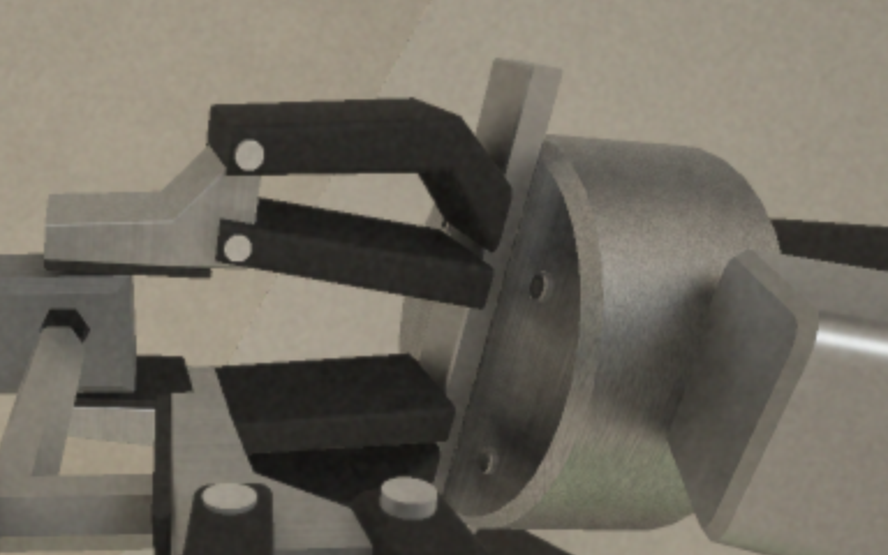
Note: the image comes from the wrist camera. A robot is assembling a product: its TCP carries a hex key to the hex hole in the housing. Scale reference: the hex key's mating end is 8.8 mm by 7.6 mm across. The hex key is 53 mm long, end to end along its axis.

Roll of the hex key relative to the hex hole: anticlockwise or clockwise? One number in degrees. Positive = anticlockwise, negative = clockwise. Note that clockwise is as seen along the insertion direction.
0

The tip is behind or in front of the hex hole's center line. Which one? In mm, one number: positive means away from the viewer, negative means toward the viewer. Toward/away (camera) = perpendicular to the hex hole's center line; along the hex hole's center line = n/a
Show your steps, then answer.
Tip at [59, 347], hex hole at [64, 330]
Gap along the axis ≈ 7.6 mm
Pushed straight in, it lands at [64, 330]
Its miss has a component of 0.0 px toward the viewer
Scale that way ≈ 5.32 px/mm
Offset = 0.0 / 5.32 = 0.0 mm
=> 0.0

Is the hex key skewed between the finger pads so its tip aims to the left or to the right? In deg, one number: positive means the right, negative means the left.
0

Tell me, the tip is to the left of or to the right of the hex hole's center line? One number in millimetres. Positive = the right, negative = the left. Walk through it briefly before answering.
Tip at [59, 347], hex hole at [64, 330]
Gap along the axis ≈ 7.6 mm
Pushed straight in, it lands at [64, 330]
Its miss has a component of 0.0 px to the right
Scale that way ≈ 5.84 px/mm
Offset = 0.0 / 5.84 = 0.0 mm
=> 0.0
